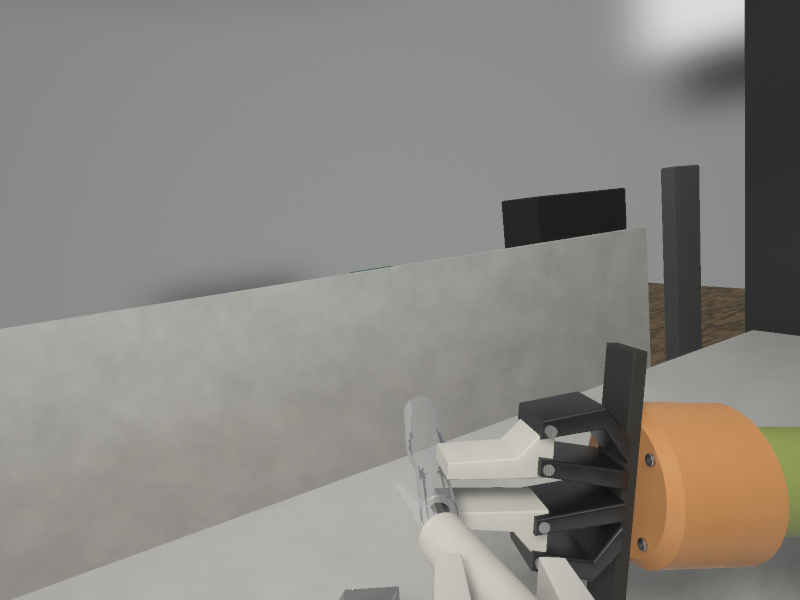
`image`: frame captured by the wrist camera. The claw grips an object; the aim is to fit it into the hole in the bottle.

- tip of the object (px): (397, 484)
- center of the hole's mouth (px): (439, 513)
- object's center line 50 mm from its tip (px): (465, 564)
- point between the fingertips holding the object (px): (497, 598)
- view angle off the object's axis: 32 degrees
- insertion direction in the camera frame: [-0.01, -0.08, 1.00]
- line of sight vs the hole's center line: 28 degrees
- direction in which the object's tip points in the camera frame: [-0.36, -0.07, 0.93]
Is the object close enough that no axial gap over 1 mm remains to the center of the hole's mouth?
yes
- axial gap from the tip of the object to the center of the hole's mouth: 0.4 mm
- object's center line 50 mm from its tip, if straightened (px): (399, 573)
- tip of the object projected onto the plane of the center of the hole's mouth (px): (397, 483)
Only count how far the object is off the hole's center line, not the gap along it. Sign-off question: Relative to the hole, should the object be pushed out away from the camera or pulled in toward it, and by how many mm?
Out away from the camera, 12.7 mm
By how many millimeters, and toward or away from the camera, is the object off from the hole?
12.7 mm toward the camera.
